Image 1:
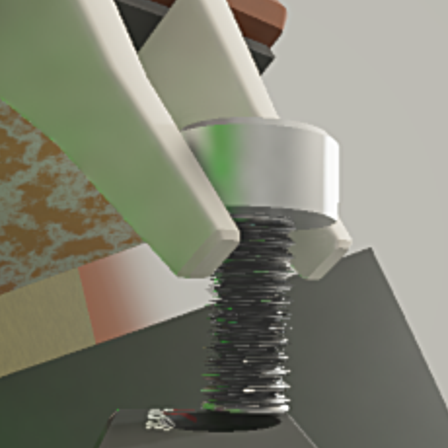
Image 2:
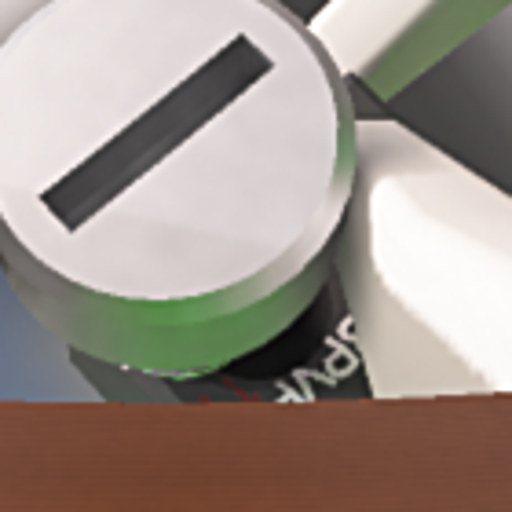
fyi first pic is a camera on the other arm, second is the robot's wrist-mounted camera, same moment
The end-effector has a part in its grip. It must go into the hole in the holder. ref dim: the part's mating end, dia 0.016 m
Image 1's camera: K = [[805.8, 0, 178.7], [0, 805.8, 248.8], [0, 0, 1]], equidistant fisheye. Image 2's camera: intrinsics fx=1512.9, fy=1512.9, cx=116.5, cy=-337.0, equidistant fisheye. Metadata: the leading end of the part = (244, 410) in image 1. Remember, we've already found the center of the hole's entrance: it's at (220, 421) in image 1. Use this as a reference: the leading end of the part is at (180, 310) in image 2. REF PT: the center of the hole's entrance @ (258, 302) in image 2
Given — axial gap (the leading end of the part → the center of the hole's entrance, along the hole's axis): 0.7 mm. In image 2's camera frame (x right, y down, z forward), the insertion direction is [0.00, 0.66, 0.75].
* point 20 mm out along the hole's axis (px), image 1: (220, 302)
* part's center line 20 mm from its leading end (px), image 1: (249, 297)
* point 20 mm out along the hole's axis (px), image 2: (276, 241)
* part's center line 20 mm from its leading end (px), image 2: (173, 251)
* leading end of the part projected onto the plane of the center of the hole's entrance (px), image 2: (180, 312)
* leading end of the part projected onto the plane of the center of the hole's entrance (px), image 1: (244, 414)

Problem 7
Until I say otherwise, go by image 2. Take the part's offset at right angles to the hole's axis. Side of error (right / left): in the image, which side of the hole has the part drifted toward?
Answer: Left

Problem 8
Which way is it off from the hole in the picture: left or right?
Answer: Left

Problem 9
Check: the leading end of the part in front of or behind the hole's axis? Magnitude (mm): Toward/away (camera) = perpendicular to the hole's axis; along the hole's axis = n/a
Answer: 2.8 mm in front

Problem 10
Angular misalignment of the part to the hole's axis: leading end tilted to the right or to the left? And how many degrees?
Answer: 4.0 degrees right

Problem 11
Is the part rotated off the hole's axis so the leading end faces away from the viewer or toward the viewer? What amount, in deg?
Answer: 1.3 degrees away

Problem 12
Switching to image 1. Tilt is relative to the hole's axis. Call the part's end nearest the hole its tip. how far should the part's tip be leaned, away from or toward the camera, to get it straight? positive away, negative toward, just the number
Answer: +3.6°

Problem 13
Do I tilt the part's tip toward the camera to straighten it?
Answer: No.

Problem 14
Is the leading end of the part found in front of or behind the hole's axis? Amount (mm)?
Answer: 7.2 mm behind
